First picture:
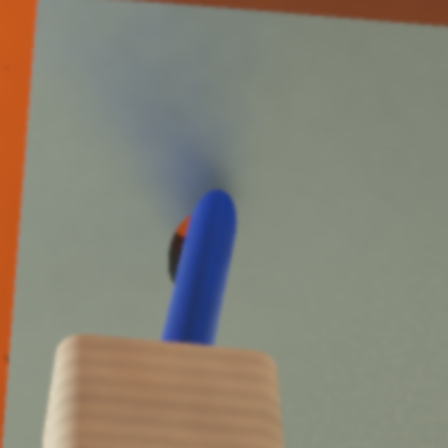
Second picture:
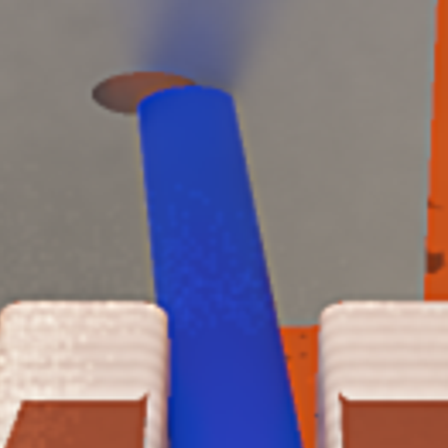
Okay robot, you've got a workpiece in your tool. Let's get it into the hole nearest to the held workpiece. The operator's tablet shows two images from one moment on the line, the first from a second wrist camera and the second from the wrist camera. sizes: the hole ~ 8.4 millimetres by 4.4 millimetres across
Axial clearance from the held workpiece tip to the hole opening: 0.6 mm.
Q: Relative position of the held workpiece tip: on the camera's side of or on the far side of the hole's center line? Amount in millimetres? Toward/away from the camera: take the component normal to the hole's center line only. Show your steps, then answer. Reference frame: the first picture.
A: The first picture: tip at [212, 230], hole at [197, 254]
The second picture: tip at [185, 104], hole at [146, 93]
Let g be the gap along the axis, d the offset away from the first picture's camera, and s the offset to the right in the first picture
s ≈ 1.1 mm
In the first picture it looks -1.7 mm out along the axis: 0.67 g + 0.74 d = -1.7
In the second picture it looks 3.0 mm across the axis (right is positive): -0.96 d + 0.28 s = 3.0
Solving: g = 0.6 mm, d = -2.8 mm
So: 2.8 mm to the camera's side
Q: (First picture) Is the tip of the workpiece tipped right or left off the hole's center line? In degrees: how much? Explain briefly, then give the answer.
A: Tip at [212, 230]
10 mm back along its center line: [194, 310]
If it were straight, that would be at [217, 326]
The difference has a component of 22.1 px left
At about 14.71 px/mm, that's 22.1 / 14.71 = 1.5 mm
Its rear end leans asin(1.5 / 10) = 9° that way, so its tip points right
So: 9° right
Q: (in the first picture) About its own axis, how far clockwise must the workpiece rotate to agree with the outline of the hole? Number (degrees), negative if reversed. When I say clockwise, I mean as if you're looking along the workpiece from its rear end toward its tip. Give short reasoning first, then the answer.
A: Across its tip, its midline runs from [188, 225] to [235, 235]
Matched to the hole, that would run from [188, 225] to [235, 234]
So it's rolled about 2° clockwise
So: -2
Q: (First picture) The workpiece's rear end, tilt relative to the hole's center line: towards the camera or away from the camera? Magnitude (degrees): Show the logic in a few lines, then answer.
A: Tip at [212, 230]
10 mm back along its center line: [194, 310]
If it were straight, that would be at [217, 326]
The difference has a component of 14.9 px towards the camera
At about 10.63 px/mm, that's 14.9 / 10.63 = 1.4 mm
Its rear end leans asin(1.4 / 10) = 8° that way, so its tip points away from the camera
So: 8° towards
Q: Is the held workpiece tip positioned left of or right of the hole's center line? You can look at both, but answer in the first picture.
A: Right
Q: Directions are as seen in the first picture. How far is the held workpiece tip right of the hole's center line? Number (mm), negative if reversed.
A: 1.1
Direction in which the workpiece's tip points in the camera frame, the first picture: [0.16, -0.49, 0.86]
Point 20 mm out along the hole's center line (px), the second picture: [132, 291]
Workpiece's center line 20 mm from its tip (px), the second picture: [209, 262]
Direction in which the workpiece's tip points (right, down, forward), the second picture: [-0.11, -0.45, 0.89]
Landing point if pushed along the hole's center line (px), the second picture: [185, 99]
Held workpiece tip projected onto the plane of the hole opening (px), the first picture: [211, 224]
